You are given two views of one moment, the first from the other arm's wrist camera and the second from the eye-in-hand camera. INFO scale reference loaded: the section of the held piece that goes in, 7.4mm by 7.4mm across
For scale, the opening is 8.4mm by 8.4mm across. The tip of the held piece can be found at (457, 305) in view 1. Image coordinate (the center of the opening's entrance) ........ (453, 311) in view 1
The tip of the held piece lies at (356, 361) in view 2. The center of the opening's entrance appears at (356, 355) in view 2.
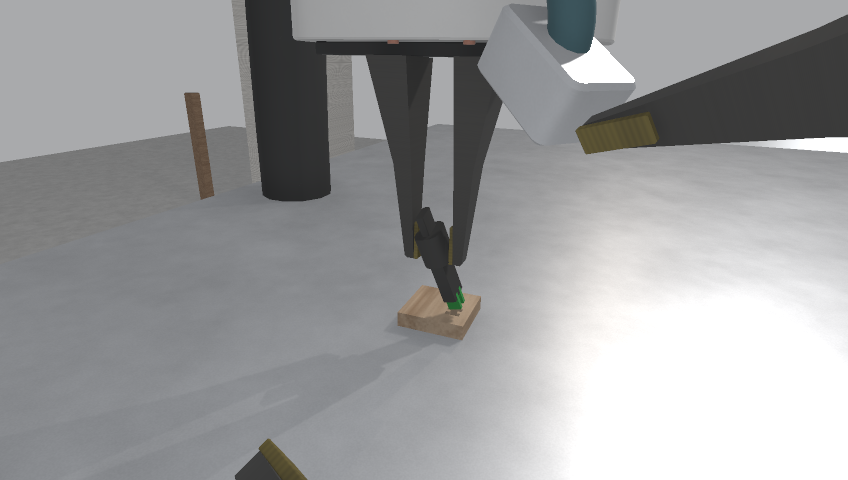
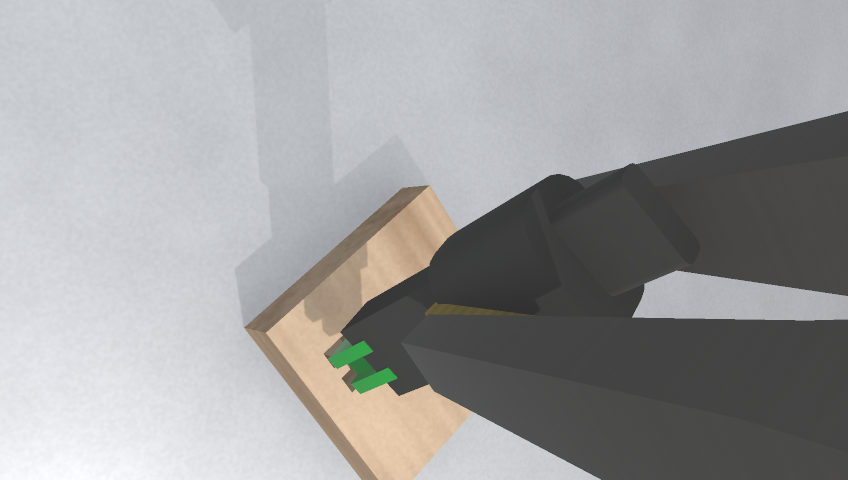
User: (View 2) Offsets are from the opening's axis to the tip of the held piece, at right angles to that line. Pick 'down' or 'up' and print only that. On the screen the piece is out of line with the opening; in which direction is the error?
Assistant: down
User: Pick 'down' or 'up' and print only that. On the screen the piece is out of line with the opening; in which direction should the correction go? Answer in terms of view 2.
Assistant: up
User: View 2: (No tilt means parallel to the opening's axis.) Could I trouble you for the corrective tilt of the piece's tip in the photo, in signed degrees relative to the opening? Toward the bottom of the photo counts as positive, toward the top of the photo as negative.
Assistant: -21.0°
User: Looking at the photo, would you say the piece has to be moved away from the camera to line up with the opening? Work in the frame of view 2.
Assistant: Yes
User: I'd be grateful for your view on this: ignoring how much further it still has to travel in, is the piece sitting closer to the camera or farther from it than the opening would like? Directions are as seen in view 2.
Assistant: closer
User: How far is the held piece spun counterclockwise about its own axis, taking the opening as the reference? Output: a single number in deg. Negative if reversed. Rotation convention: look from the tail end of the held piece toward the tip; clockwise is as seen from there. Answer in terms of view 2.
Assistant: 0.0
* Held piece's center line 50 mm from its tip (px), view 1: (428, 229)
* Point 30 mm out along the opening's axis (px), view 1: (456, 262)
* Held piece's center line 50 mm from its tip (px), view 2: (592, 247)
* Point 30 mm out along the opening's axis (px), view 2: (469, 382)
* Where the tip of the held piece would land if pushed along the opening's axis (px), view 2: (339, 356)
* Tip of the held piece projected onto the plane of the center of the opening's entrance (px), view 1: (456, 313)
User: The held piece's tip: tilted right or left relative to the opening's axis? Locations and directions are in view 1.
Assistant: Right
